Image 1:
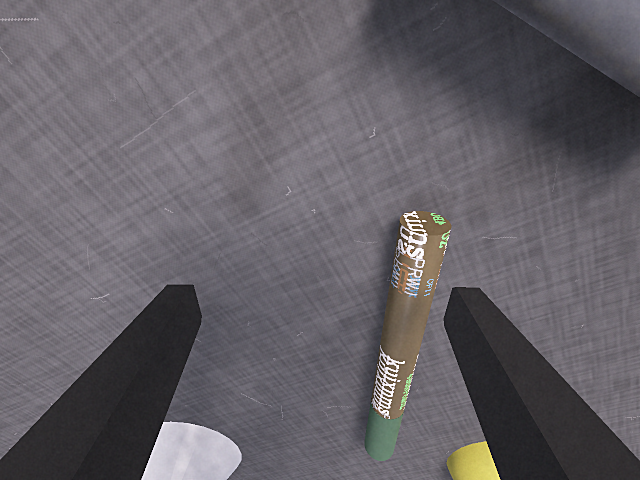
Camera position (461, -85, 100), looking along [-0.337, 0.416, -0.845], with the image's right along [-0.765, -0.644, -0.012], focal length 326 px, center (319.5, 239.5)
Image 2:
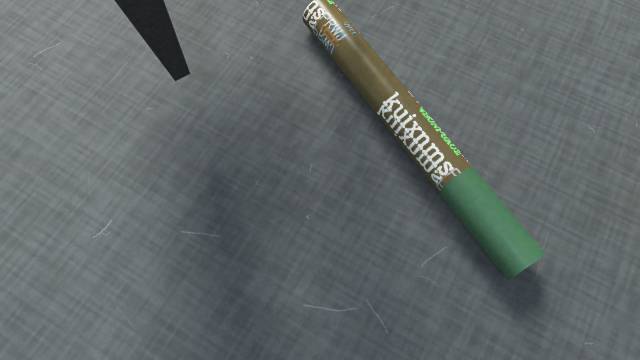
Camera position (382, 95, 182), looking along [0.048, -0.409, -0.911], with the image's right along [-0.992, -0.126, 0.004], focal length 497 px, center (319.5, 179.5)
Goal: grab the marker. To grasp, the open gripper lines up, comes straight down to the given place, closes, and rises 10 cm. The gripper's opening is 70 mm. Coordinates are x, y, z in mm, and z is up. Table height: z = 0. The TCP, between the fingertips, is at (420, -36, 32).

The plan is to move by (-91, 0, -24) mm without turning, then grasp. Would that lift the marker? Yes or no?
No
